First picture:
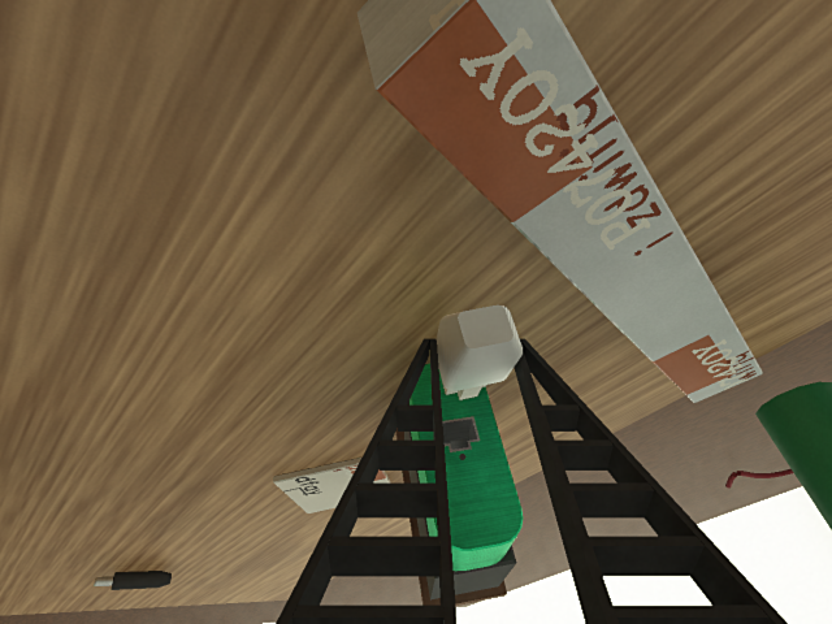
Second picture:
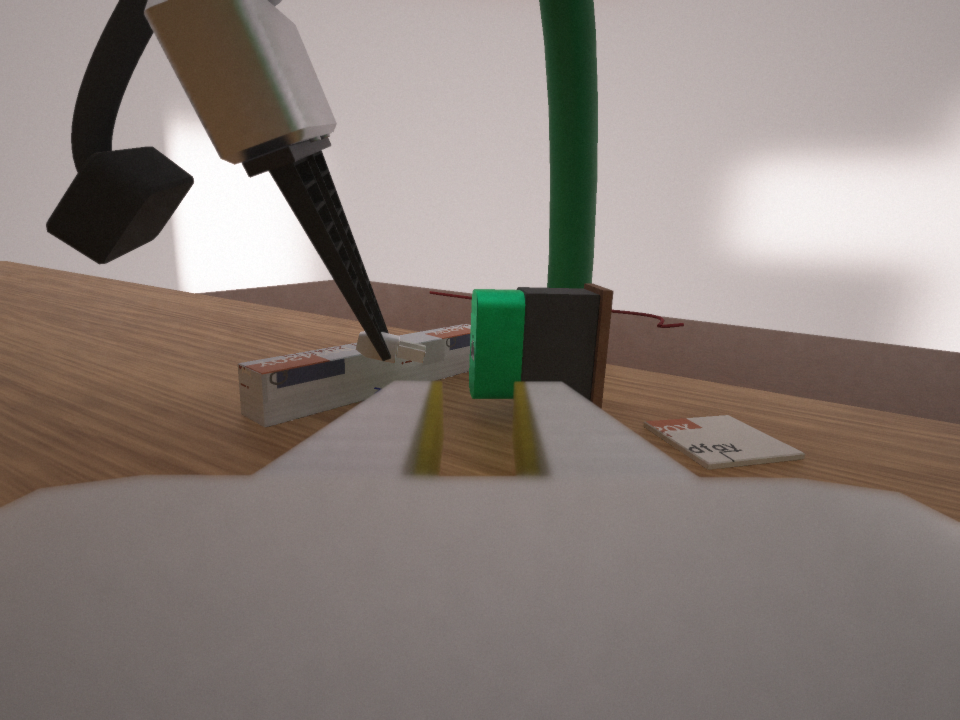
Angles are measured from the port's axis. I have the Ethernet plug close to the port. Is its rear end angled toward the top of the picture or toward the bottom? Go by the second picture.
Top

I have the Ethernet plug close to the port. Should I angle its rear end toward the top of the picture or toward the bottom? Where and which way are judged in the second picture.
Bottom

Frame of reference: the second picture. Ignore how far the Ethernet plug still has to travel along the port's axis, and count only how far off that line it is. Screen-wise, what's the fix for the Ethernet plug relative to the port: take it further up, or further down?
Take it further up on the screen.

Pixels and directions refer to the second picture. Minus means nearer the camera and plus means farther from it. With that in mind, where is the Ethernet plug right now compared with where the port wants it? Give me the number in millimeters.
+0.9 mm

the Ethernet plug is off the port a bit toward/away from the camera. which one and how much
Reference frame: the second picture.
away, 0.9 mm

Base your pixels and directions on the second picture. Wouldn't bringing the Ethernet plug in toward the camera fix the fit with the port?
Yes

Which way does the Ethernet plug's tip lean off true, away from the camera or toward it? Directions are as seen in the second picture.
Away
